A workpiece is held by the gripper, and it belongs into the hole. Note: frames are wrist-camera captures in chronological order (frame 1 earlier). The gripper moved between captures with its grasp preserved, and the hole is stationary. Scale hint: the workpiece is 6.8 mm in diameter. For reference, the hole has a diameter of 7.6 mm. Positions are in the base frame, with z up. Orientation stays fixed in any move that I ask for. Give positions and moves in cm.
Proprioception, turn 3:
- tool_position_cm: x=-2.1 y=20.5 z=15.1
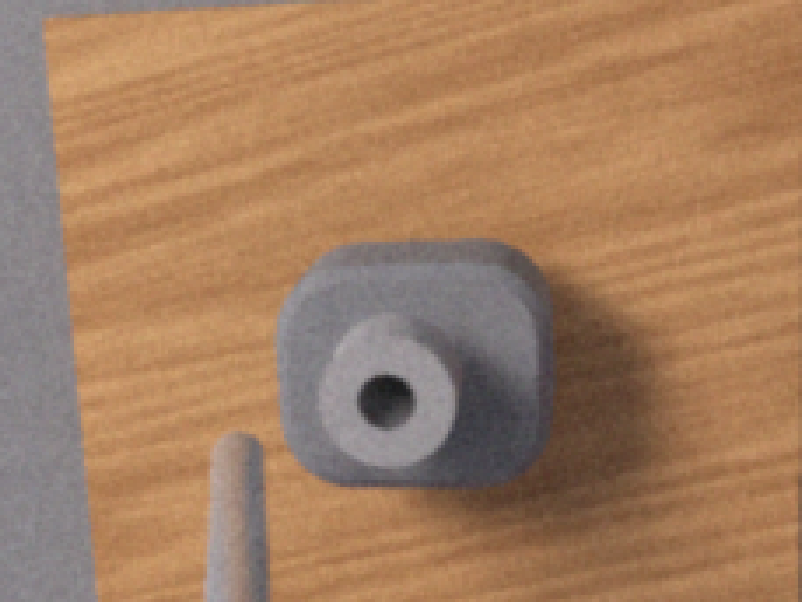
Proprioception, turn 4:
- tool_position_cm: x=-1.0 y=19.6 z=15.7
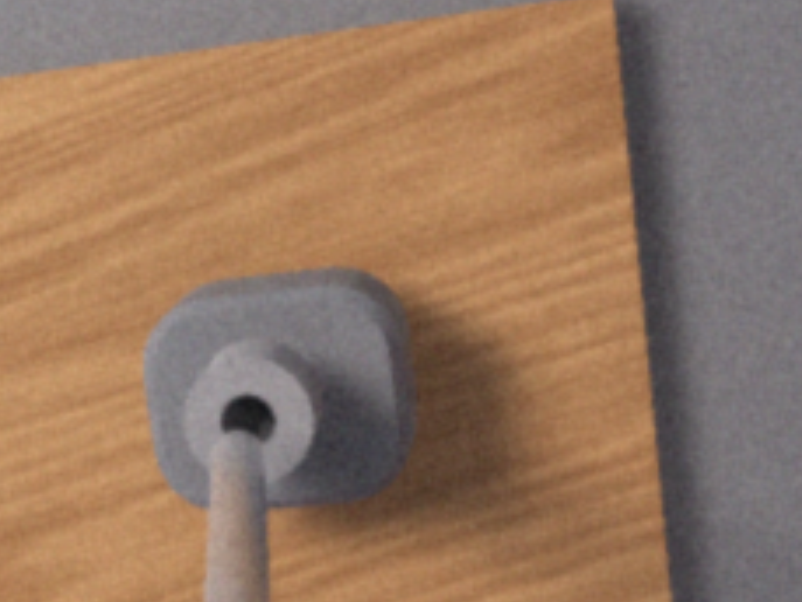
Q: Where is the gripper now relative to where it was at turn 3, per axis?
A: x=1.1 y=-0.9 z=0.6
